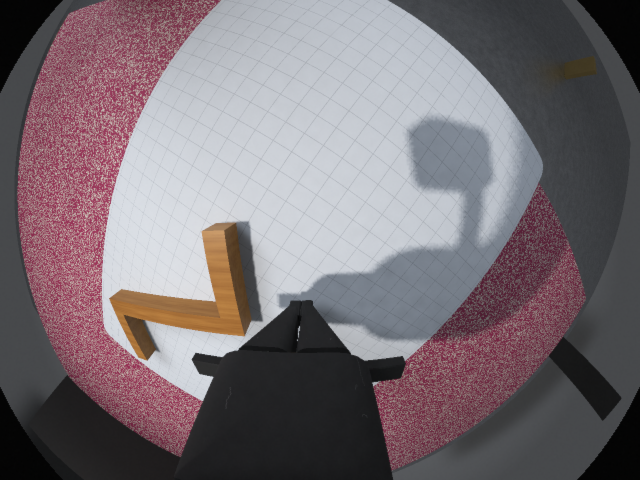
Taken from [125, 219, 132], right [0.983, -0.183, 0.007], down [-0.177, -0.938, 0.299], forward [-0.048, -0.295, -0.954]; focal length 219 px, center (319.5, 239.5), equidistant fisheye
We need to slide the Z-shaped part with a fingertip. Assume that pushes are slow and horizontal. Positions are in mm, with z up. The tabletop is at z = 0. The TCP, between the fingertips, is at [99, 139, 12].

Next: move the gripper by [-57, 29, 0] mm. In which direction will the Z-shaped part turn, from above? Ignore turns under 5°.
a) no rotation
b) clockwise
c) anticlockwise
c

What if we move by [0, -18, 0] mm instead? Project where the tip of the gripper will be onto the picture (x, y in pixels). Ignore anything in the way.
[307, 326]

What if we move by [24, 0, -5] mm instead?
[337, 295]

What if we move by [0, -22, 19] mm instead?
[307, 349]
